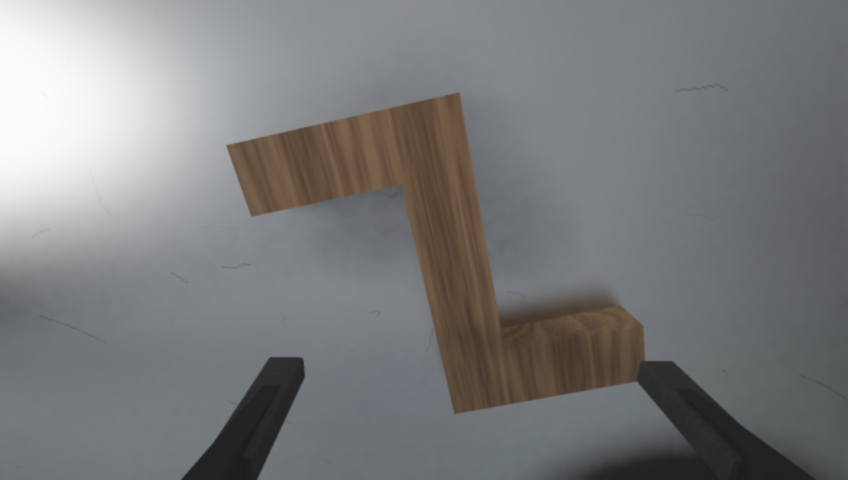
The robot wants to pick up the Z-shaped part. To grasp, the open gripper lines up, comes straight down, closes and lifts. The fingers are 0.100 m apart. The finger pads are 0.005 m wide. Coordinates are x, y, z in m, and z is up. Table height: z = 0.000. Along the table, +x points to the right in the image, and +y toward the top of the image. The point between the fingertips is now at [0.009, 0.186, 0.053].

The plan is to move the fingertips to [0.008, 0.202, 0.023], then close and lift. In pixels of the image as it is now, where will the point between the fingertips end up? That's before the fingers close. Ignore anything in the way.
[458, 280]

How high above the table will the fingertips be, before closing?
0.023 m

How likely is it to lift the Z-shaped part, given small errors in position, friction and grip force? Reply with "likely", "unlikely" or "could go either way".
unlikely
